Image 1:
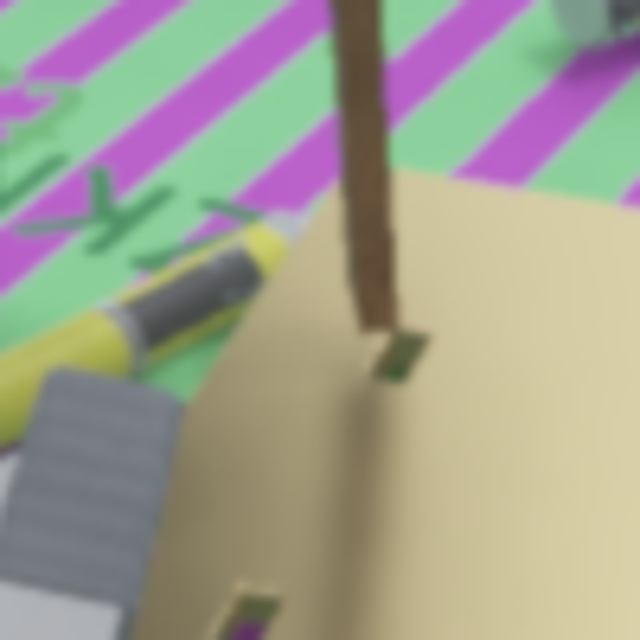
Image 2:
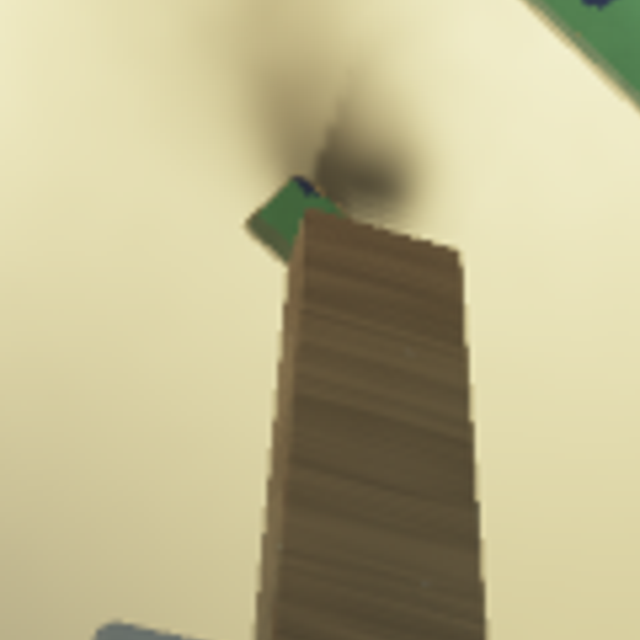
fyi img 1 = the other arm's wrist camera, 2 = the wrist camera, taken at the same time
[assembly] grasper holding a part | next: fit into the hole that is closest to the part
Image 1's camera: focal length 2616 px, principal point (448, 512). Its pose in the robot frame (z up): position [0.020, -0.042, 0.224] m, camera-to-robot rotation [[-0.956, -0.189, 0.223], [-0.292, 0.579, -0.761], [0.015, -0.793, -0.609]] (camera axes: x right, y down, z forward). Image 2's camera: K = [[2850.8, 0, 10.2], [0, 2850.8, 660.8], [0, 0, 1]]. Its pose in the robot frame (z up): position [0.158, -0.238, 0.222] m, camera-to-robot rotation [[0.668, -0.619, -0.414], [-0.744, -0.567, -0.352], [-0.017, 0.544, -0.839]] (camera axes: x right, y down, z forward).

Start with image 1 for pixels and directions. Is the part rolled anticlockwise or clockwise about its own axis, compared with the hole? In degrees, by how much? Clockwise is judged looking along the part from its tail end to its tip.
28.2° anticlockwise

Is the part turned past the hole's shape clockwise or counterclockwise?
counterclockwise

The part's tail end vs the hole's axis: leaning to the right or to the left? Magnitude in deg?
2.4° left

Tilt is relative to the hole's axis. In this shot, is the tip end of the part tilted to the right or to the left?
It's tilted to the right.

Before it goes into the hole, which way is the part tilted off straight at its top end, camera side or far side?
Camera side
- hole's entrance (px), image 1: (398, 355)
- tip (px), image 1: (373, 306)
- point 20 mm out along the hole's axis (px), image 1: (399, 223)
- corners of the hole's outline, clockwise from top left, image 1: (392, 328), (431, 335), (404, 383), (364, 376)
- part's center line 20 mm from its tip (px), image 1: (365, 182)
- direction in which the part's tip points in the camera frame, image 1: [0.03, 0.71, 0.71]
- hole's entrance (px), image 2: (328, 251)
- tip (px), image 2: (373, 260)
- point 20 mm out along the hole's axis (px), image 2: (351, 378)
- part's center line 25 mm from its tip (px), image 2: (372, 395)
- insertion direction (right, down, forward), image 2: [0.02, -0.54, 0.84]
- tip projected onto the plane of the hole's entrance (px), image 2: (365, 220)
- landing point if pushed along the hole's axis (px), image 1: (373, 350)
